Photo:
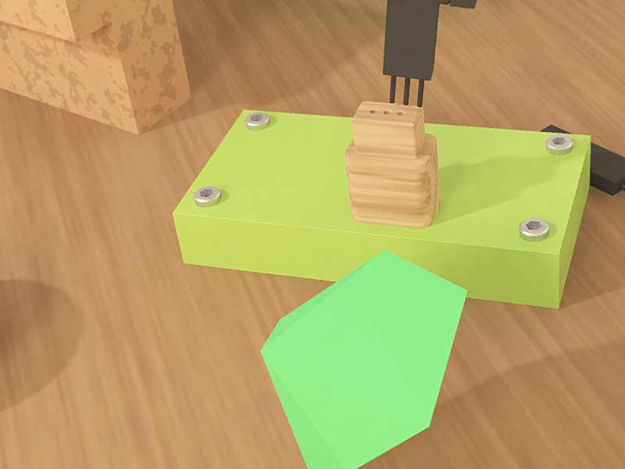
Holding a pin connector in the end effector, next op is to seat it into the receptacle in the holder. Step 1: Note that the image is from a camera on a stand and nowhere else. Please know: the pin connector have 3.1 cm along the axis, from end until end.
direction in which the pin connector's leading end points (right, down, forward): [-0.01, 0.76, 0.65]

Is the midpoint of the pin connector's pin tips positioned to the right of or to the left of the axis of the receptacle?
right
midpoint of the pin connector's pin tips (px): (405, 103)

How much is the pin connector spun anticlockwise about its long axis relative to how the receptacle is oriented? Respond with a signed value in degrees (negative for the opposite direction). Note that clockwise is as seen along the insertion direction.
6

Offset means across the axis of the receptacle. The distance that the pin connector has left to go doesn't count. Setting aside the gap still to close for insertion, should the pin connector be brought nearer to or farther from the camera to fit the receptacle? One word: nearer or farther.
nearer

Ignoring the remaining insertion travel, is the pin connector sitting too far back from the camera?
Yes.

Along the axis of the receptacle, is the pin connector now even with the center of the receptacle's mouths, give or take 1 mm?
yes

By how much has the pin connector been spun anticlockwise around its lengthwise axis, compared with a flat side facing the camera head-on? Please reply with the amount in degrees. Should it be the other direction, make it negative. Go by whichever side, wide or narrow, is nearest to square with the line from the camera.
-7
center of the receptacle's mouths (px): (387, 111)

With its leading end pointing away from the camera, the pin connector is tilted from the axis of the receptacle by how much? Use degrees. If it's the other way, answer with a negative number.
3

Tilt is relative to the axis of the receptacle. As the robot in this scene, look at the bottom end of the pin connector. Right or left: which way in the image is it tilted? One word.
left

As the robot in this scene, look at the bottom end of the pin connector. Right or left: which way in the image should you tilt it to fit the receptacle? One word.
right
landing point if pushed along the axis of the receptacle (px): (405, 106)
